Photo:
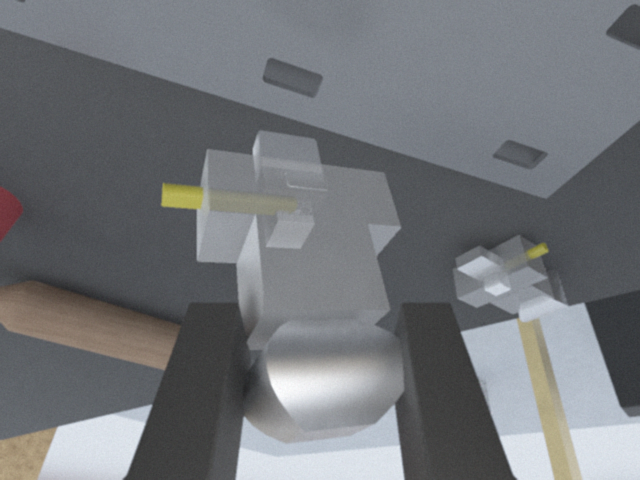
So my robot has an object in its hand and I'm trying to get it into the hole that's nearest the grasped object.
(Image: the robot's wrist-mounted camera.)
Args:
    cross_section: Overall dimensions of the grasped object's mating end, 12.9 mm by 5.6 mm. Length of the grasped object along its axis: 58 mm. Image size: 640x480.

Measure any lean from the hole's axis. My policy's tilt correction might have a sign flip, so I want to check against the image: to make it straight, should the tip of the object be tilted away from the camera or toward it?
The tip should be tilted away from the camera.
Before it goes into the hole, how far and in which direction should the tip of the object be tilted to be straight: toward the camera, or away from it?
2° away from the camera
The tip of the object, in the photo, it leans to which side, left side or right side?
left
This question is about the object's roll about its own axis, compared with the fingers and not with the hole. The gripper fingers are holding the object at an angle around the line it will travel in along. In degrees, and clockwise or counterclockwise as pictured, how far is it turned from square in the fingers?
20 degrees, clockwise
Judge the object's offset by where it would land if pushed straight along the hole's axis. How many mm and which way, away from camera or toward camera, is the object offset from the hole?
1.8 mm toward the camera.
